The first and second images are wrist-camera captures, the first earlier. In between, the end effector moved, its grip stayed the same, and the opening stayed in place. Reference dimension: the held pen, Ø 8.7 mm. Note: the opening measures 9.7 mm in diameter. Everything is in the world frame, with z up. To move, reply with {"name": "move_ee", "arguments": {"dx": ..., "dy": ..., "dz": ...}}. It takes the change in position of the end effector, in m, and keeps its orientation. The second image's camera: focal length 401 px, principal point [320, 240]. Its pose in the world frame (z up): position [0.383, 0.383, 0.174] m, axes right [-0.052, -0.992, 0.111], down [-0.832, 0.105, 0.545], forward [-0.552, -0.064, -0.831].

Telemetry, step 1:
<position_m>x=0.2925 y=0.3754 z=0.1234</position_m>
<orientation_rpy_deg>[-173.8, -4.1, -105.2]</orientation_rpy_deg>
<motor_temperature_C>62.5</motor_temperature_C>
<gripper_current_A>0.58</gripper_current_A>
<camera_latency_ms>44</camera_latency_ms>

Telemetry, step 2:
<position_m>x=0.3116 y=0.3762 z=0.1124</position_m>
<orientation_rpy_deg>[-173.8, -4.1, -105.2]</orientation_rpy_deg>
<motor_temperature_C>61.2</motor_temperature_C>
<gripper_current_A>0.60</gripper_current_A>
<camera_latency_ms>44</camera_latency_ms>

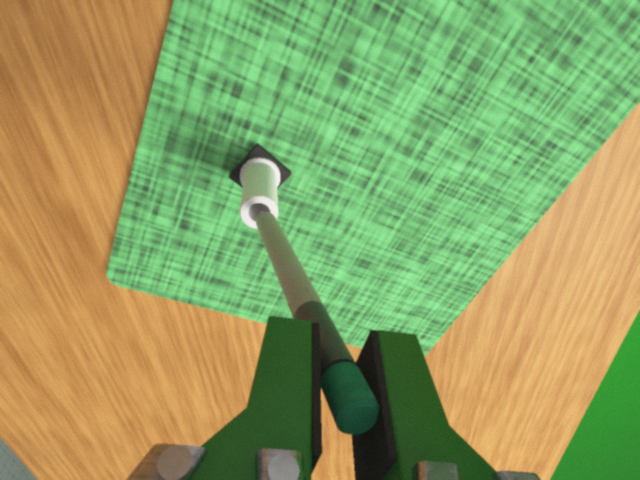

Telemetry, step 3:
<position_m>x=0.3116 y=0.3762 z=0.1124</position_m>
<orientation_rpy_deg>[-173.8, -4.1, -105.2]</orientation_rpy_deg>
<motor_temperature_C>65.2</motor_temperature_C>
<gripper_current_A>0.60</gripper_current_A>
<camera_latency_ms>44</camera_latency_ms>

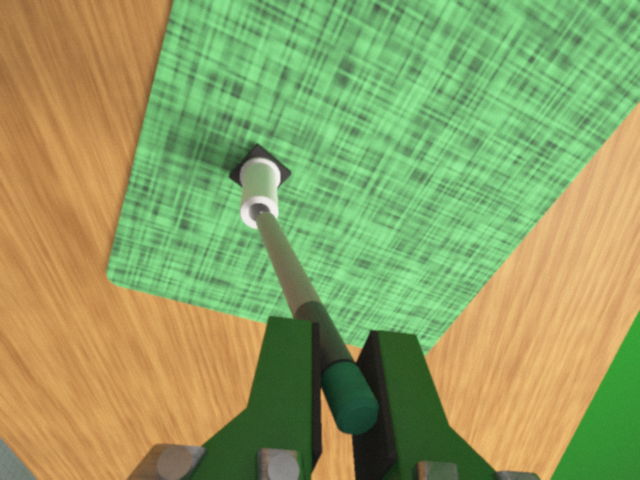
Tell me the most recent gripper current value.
0.60 A
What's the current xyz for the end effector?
x=0.3116 y=0.3762 z=0.1124
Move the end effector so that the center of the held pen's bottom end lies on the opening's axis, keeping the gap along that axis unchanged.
{"name": "move_ee", "arguments": {"dx": -0.0006, "dy": 0.0012, "dz": 0.0000}}
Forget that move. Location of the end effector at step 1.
x=0.2925 y=0.3754 z=0.1234
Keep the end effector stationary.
{"name": "move_ee", "arguments": {"dx": 0.0000, "dy": 0.0000, "dz": 0.0000}}
